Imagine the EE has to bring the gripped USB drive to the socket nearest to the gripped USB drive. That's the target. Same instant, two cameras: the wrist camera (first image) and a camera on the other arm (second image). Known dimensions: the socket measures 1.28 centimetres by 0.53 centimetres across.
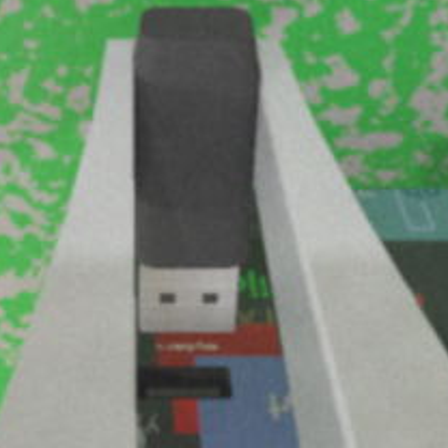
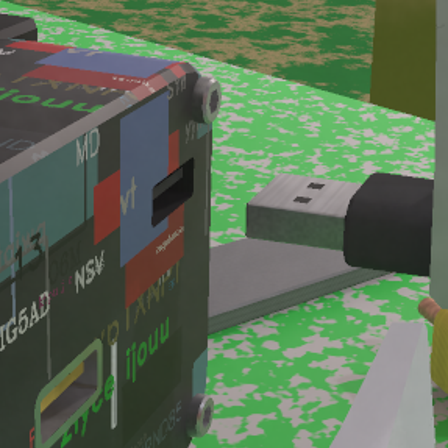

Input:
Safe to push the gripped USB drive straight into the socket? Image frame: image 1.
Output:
Yes. It's lined up and straight, so guide it straight in.
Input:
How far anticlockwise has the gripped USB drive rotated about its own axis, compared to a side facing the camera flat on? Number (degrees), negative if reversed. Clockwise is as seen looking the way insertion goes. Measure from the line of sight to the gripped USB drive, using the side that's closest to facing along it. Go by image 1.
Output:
5
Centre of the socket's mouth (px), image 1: [182, 382]
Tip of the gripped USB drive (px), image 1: [186, 319]
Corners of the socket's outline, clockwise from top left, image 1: [134, 366], [229, 366], [233, 399], [134, 399]
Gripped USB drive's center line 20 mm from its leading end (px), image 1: [191, 191]
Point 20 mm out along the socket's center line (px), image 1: [186, 264]
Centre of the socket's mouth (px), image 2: [173, 191]
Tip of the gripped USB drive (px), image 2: [262, 203]
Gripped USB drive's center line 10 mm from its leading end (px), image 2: [343, 215]
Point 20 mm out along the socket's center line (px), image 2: [334, 213]
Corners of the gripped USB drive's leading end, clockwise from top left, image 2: [245, 202], [279, 171], [277, 205], [244, 238]
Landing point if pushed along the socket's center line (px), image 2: [173, 191]
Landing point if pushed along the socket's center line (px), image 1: [184, 382]
